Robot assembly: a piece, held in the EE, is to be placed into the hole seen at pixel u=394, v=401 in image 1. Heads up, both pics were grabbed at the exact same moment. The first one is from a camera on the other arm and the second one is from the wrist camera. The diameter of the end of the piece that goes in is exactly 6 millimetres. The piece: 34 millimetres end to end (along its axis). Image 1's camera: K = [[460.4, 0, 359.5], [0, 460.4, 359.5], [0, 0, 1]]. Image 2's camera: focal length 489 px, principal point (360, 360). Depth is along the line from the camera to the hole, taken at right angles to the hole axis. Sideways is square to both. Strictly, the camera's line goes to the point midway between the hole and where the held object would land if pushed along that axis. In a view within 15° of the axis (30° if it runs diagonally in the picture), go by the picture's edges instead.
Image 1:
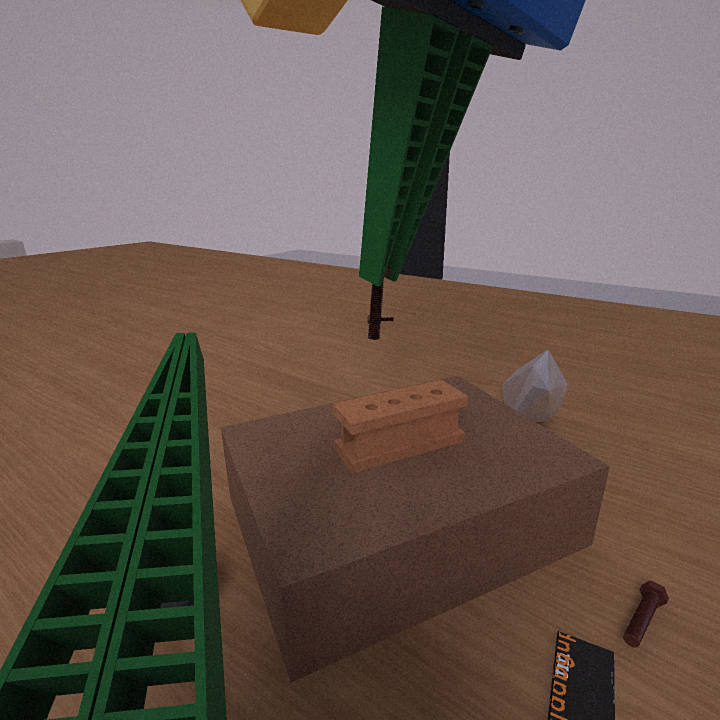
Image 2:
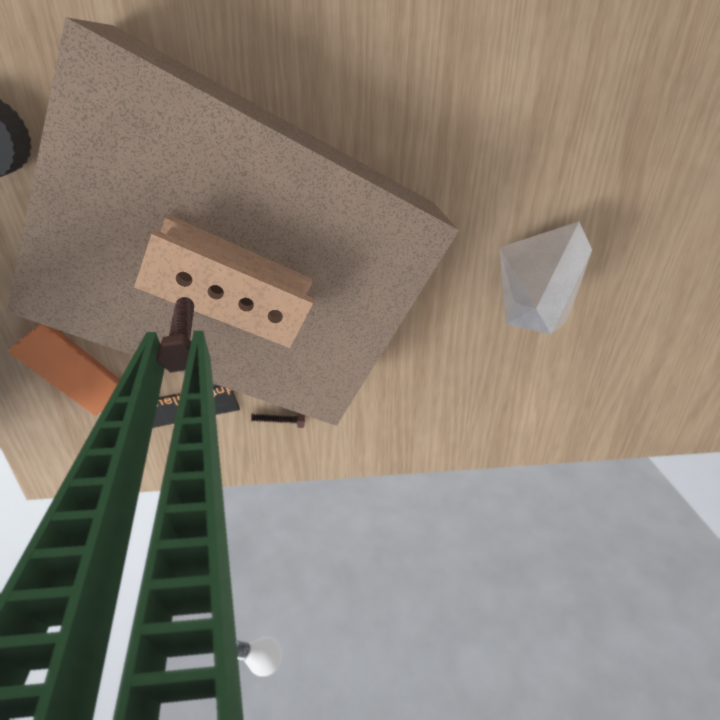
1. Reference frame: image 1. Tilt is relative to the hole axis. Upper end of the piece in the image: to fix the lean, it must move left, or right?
left
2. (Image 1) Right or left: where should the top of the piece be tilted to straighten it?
left
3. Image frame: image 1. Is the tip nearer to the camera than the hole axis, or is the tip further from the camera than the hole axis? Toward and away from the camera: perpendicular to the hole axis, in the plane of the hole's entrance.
Further
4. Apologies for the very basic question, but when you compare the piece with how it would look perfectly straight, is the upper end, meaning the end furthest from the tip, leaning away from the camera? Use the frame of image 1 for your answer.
Yes
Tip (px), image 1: (373, 338)
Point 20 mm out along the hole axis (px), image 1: (395, 364)
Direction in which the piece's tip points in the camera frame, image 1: [-0.06, 0.96, 0.27]
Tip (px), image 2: (185, 304)
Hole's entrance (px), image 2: (215, 292)
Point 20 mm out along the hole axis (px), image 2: (207, 314)
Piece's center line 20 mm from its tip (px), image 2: (180, 333)
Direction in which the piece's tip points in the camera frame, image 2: [-0.23, -0.51, 0.83]
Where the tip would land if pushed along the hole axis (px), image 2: (201, 268)
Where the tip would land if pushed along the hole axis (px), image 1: (373, 399)
